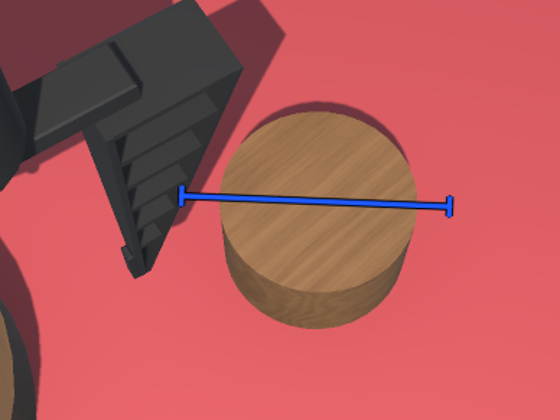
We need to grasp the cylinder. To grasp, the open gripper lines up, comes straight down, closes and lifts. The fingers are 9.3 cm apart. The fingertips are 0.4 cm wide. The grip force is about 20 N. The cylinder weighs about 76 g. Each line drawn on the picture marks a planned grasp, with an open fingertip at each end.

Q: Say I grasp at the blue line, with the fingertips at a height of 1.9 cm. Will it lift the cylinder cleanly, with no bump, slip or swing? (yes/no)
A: yes
